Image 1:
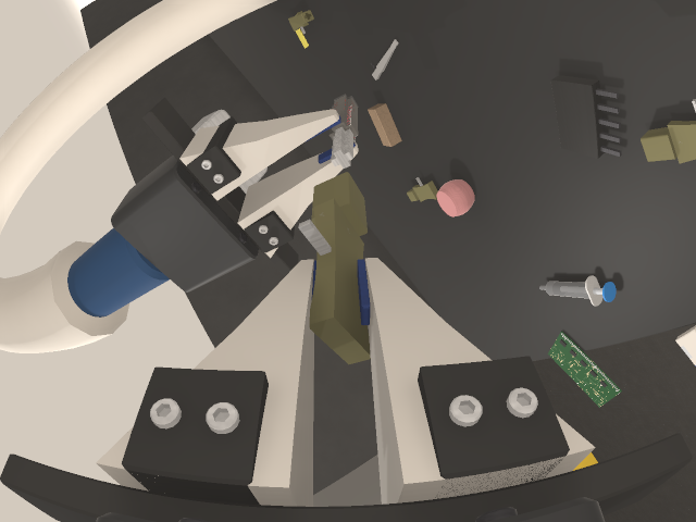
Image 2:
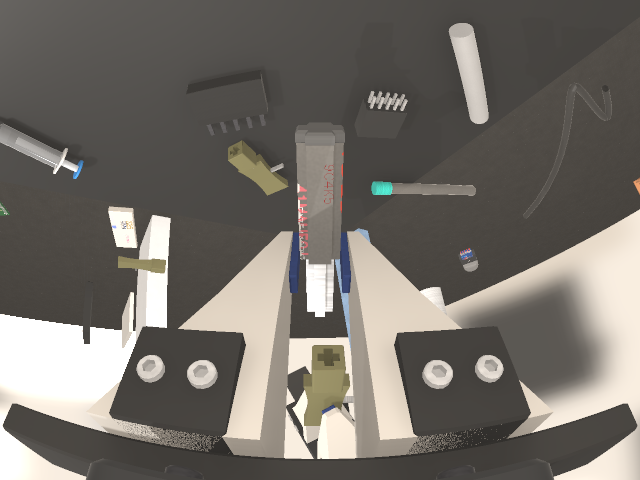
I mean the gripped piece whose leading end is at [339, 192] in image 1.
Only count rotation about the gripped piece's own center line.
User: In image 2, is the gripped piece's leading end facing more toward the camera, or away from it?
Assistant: toward
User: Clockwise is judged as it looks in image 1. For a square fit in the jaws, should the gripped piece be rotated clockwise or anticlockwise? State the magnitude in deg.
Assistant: 26.7° clockwise
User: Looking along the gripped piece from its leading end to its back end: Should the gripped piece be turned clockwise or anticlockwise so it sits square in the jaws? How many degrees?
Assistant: 26.7° anticlockwise
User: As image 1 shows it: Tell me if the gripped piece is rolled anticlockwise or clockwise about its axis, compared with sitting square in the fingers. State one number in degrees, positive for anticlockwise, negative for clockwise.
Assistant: +26.7
